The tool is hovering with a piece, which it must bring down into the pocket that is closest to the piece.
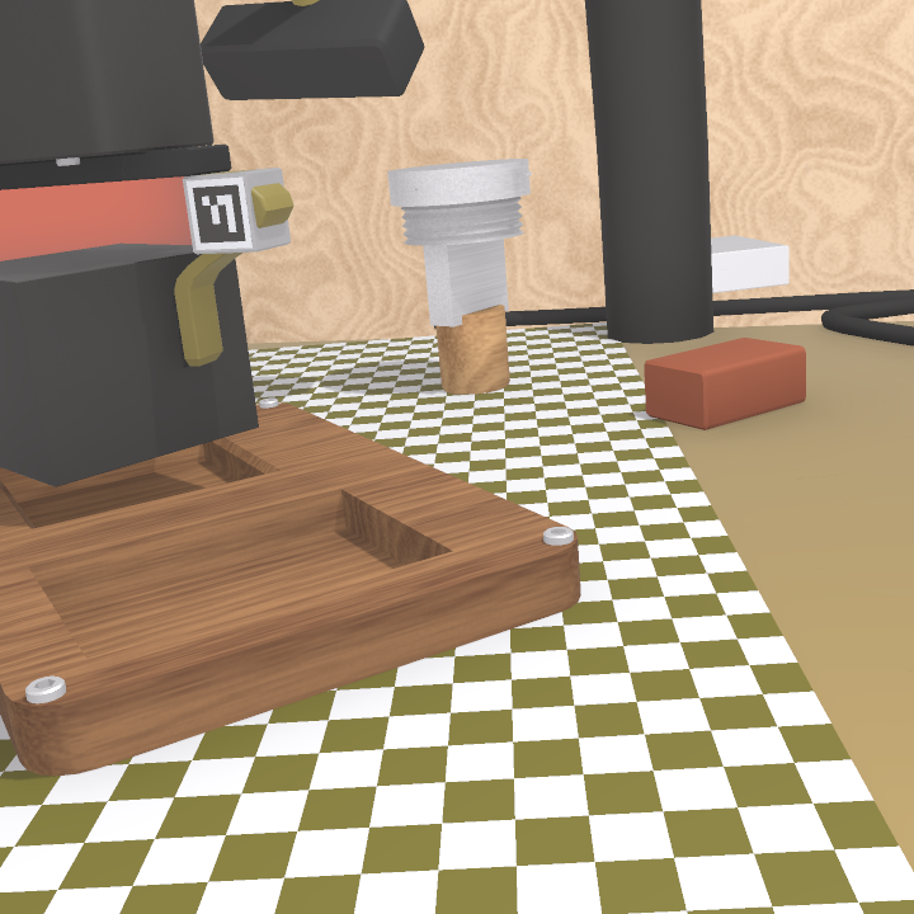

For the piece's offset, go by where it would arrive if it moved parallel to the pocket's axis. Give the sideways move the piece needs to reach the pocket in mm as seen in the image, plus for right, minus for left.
+4 mm
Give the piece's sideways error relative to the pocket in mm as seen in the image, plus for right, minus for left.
-4 mm
